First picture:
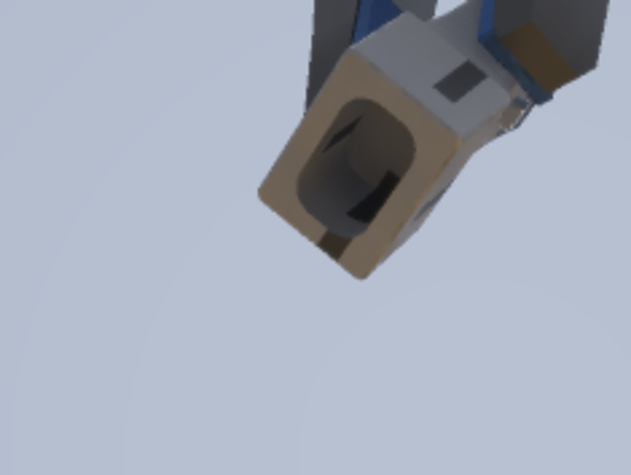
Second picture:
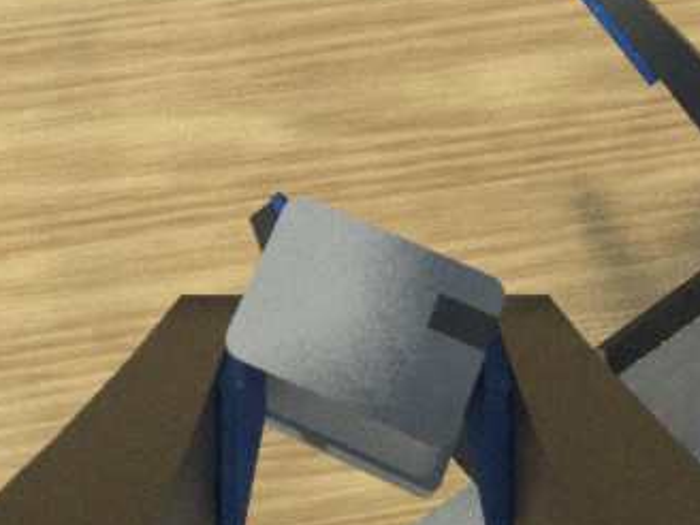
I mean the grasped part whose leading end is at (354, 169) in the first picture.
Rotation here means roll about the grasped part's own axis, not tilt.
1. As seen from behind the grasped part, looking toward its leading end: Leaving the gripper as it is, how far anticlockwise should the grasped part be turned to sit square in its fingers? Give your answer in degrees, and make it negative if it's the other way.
+23.0

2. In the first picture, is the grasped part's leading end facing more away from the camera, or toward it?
Toward

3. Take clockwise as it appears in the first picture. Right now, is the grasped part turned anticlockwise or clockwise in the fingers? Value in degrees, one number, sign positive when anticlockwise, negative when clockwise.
+23.0

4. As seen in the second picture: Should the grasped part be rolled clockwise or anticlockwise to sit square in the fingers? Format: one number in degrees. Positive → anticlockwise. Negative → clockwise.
+23.0
